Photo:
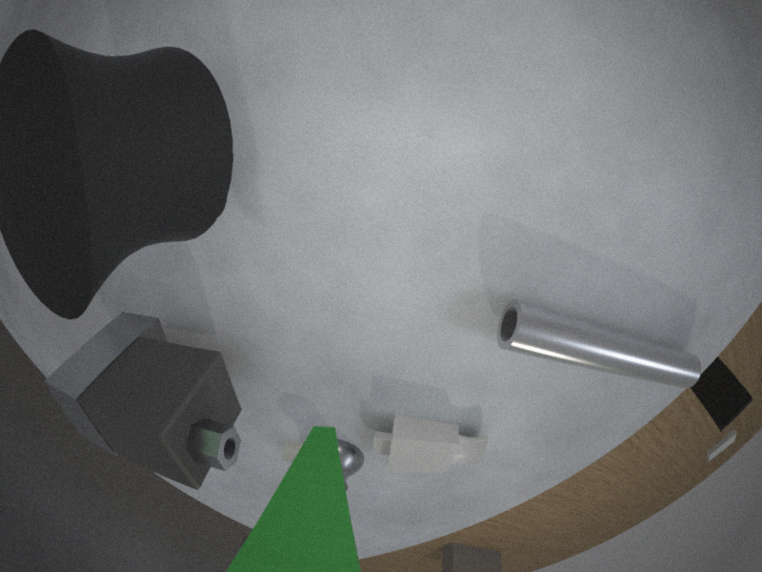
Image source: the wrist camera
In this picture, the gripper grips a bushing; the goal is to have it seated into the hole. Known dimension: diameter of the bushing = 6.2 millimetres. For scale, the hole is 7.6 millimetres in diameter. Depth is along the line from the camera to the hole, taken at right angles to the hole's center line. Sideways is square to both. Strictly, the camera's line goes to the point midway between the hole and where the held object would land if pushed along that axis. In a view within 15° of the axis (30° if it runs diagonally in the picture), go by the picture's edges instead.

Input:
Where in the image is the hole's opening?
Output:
(229, 448)
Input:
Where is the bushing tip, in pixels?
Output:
(286, 450)
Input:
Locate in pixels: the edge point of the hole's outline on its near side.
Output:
(224, 447)
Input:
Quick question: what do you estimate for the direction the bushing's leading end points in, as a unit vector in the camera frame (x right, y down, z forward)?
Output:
[-0.99, -0.05, 0.10]
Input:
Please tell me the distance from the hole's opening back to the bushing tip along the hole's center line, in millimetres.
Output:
18.8 mm
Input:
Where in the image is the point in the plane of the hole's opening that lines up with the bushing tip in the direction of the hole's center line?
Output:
(232, 438)
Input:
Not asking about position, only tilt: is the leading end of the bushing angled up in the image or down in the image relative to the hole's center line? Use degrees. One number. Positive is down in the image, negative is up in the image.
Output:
0
